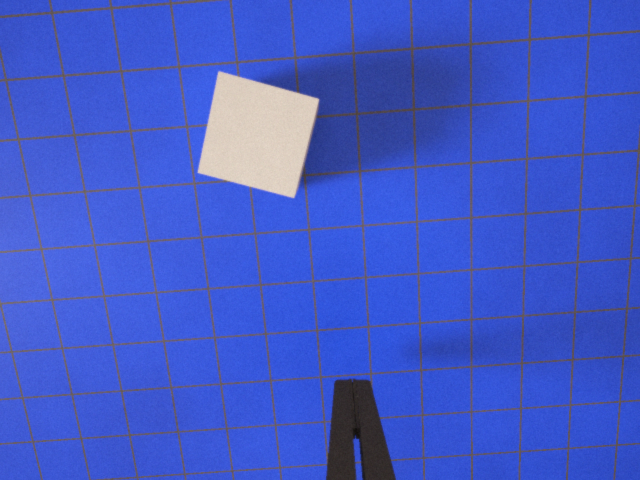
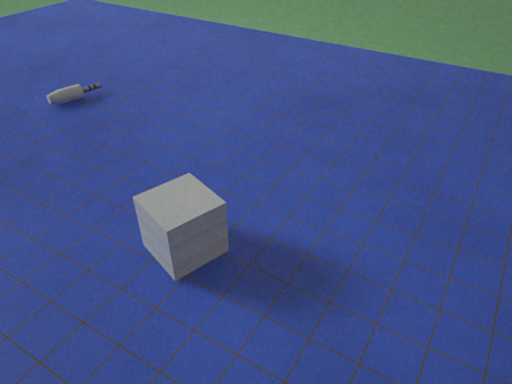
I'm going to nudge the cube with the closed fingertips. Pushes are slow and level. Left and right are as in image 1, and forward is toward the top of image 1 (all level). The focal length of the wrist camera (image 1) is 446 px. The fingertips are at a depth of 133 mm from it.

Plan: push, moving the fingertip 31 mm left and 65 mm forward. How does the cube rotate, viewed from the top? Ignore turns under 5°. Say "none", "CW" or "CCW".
CW

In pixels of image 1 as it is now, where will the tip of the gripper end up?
(237, 164)

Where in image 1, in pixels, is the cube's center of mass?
(263, 137)

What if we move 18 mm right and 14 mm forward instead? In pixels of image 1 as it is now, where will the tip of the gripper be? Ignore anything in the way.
(413, 338)

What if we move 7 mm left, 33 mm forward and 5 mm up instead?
(328, 282)
